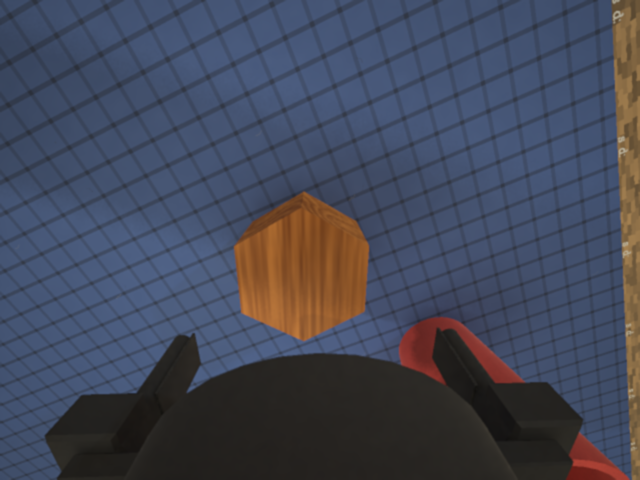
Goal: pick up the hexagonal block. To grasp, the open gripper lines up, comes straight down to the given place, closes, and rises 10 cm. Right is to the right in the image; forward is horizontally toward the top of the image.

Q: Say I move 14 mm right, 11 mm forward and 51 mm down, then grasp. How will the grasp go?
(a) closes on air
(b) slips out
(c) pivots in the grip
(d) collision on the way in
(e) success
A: d
